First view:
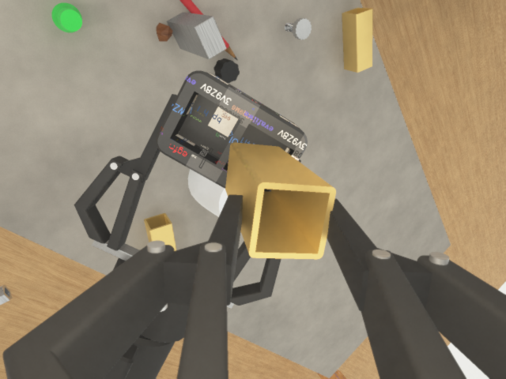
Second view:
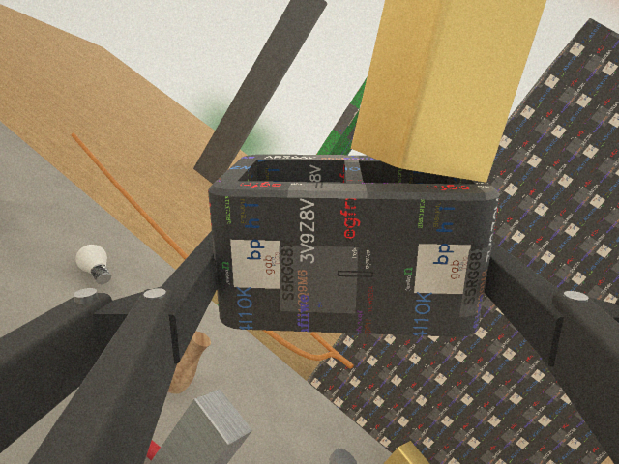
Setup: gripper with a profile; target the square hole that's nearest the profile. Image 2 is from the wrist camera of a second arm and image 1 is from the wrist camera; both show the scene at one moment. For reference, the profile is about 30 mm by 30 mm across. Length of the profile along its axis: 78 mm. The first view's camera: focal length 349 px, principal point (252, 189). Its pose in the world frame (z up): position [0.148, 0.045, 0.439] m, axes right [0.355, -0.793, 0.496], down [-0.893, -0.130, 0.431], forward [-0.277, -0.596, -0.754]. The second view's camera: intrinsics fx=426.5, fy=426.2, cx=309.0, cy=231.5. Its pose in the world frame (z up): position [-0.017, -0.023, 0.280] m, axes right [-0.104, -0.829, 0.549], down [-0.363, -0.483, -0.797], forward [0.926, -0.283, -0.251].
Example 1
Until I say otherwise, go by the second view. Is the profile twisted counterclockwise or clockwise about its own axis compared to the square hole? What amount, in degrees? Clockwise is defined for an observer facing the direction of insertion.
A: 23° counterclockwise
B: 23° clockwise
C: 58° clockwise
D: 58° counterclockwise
A
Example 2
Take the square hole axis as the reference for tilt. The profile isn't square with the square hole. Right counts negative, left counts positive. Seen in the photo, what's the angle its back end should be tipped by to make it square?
10°
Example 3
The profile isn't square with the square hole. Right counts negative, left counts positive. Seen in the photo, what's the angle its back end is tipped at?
-10°
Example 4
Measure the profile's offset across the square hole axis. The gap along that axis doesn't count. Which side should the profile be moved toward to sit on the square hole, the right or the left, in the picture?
left
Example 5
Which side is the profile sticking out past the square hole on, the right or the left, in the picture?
right
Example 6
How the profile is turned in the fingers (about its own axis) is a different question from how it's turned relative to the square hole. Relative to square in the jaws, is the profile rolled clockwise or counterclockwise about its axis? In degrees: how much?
5° clockwise
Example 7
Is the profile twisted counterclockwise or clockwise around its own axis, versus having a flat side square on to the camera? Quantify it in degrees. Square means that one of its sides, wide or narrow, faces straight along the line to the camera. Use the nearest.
35° counterclockwise
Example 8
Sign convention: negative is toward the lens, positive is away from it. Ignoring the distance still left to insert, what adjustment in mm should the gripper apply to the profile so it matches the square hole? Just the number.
6
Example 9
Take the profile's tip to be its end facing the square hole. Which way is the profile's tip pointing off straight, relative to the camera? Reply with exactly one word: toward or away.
toward
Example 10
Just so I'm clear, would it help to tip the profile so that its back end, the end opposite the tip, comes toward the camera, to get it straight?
Yes
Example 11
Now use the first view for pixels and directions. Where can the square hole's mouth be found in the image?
(258, 159)
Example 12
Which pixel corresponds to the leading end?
(253, 169)
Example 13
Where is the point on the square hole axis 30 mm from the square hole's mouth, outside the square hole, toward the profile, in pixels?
(258, 171)
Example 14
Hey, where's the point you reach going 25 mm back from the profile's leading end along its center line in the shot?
(262, 182)
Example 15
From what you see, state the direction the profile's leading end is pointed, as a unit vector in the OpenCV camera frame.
[-0.19, -0.31, 0.93]
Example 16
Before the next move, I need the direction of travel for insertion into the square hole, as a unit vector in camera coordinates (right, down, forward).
[0.02, -0.28, 0.96]
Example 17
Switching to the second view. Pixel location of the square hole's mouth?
(410, 171)
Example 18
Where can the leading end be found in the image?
(415, 164)
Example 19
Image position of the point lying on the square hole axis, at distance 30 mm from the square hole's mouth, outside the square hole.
(419, 66)
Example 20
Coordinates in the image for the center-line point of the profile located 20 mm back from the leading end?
(434, 93)
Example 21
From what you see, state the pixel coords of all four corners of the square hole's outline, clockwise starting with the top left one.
(358, 160), (449, 161), (476, 184), (363, 182)
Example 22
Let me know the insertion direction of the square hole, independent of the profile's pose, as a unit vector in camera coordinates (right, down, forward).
[0.00, 0.93, 0.36]
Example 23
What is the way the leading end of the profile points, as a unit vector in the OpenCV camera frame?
[-0.20, 0.94, 0.29]
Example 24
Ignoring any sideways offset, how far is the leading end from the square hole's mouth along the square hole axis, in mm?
3 mm
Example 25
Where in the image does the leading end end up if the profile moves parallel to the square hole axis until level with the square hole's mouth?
(414, 175)
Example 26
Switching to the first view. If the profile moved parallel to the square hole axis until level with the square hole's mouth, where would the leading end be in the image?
(253, 168)
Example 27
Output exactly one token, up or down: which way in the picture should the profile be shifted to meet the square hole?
up
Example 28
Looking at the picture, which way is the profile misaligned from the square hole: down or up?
Down
